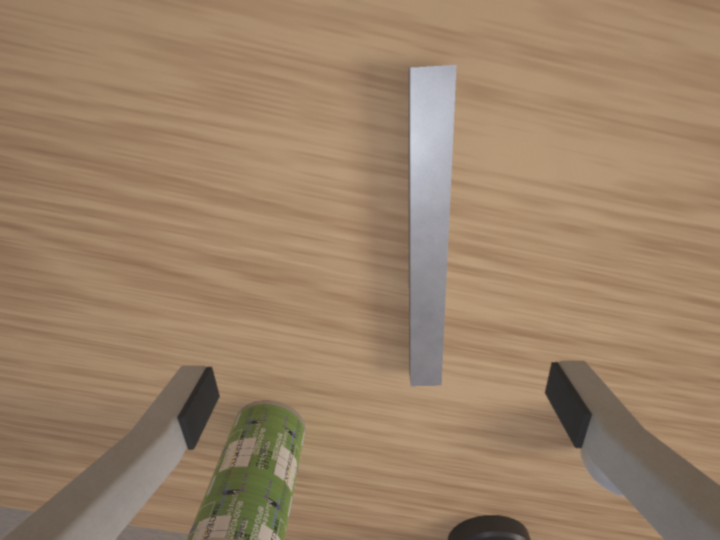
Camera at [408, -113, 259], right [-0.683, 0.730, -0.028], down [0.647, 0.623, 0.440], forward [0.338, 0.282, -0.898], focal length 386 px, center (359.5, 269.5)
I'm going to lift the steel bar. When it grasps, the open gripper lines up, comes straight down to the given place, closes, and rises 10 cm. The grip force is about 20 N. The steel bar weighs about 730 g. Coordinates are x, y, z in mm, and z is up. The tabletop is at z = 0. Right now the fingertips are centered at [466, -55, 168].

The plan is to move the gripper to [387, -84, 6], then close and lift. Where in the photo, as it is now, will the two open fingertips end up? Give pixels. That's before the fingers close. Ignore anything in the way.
[347, 92] and [519, 85]

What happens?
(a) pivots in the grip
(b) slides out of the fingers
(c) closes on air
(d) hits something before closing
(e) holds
a
